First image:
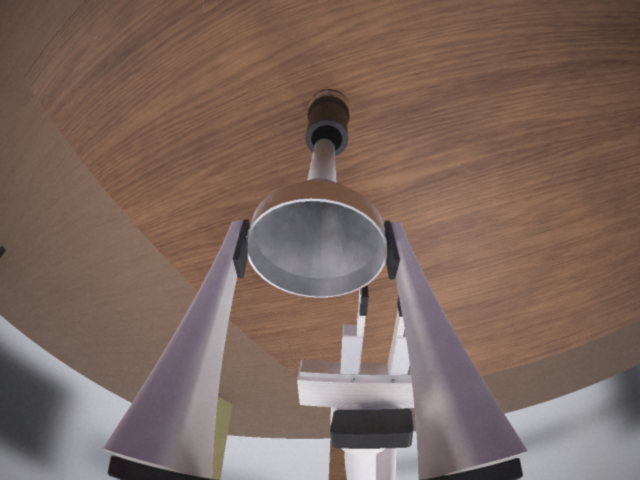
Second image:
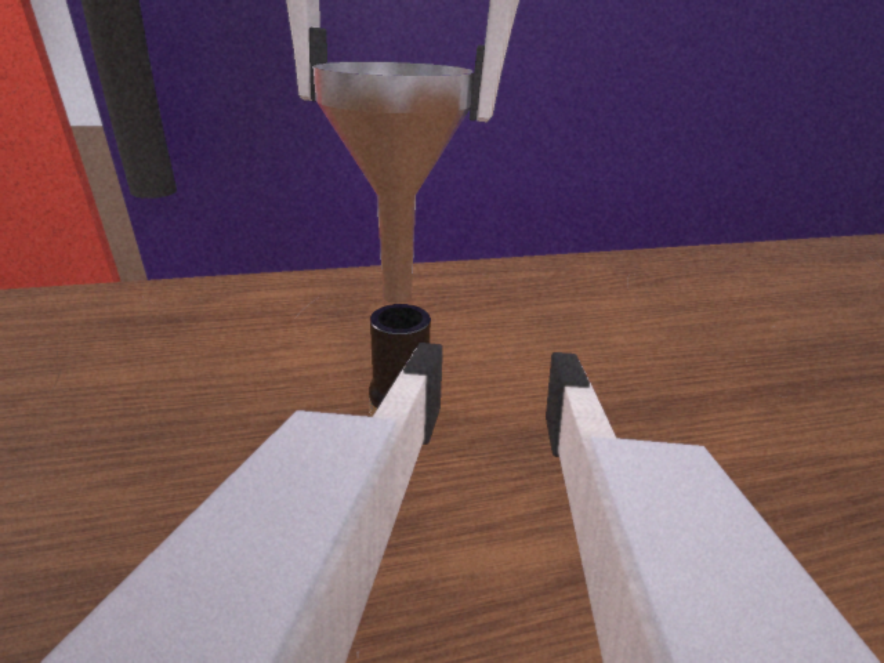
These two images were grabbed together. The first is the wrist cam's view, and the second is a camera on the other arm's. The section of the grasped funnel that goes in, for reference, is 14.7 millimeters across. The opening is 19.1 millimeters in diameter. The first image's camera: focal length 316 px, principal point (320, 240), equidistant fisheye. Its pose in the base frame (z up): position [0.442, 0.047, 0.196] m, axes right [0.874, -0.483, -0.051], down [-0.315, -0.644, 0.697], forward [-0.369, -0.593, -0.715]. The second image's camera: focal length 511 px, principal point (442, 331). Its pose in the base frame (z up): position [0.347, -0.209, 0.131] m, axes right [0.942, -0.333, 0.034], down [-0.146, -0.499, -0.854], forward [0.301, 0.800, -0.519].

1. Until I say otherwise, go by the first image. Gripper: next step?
It's lined up and straight, so slide it straight in.
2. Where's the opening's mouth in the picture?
(326, 139)
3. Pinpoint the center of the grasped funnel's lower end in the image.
(324, 147)
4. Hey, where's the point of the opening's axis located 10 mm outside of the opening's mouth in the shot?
(326, 146)
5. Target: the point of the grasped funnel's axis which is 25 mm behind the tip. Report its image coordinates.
(322, 170)
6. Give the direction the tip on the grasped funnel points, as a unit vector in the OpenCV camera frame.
[0.05, -0.70, 0.72]
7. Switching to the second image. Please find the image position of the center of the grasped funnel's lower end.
(397, 297)
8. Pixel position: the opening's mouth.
(400, 317)
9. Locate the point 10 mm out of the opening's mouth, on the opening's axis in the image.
(400, 296)
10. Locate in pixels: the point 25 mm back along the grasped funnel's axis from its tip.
(396, 240)
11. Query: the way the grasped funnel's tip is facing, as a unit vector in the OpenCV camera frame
[-0.04, 0.85, 0.52]
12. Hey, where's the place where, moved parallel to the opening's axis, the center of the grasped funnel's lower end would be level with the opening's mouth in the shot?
(397, 318)
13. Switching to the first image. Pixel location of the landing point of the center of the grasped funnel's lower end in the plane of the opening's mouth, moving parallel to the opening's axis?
(325, 140)
